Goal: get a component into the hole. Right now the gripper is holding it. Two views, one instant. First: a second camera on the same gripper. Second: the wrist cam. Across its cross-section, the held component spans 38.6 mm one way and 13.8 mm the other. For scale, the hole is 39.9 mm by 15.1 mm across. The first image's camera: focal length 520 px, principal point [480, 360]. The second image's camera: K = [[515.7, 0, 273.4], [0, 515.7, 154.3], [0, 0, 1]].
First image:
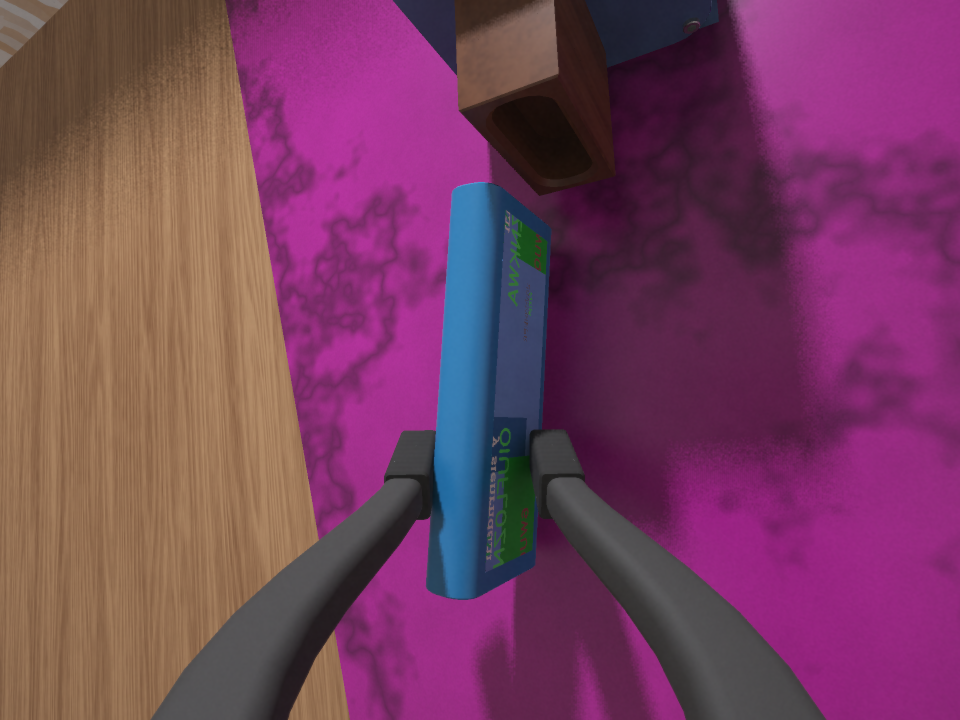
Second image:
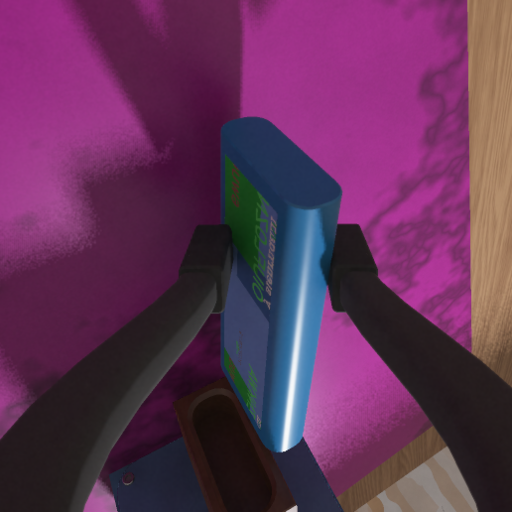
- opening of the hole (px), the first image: [546, 148]
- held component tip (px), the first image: [505, 211]
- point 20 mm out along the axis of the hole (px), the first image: [551, 225]
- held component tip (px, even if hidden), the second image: [259, 395]
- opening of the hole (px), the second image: [229, 448]
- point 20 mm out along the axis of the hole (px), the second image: [223, 417]
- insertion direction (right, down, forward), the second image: [0.04, 0.80, 0.59]
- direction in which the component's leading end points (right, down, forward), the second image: [-0.06, 0.83, 0.55]
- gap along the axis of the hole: 11 mm
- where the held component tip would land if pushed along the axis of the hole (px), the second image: [261, 412]
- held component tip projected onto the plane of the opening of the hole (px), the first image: [503, 173]
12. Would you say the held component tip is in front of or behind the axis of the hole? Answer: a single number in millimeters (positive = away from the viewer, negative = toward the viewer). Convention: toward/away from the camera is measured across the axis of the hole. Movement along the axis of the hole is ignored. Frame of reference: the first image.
10
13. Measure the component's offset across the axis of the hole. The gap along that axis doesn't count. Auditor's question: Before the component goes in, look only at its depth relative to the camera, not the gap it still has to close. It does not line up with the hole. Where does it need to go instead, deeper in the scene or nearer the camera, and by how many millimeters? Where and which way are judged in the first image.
Nearer the camera, 10 mm
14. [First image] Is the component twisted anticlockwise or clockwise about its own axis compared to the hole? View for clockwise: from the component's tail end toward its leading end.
anticlockwise
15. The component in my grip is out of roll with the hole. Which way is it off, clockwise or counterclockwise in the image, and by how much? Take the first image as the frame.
Counterclockwise, by 3.1°.
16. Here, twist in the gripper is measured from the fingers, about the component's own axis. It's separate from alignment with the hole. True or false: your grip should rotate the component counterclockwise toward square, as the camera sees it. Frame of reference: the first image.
False
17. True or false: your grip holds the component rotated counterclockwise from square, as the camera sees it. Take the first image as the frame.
True
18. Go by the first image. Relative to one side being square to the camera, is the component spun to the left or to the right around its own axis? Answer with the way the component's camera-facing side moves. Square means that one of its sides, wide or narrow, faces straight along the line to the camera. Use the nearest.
left
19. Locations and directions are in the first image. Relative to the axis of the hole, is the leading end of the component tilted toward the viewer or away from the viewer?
toward
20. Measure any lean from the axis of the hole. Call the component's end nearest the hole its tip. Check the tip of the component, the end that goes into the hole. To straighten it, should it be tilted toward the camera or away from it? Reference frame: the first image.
Away from it
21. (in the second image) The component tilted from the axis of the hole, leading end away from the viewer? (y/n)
no
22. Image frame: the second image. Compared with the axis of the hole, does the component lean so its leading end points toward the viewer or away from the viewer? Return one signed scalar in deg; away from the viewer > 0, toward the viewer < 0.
-1.9
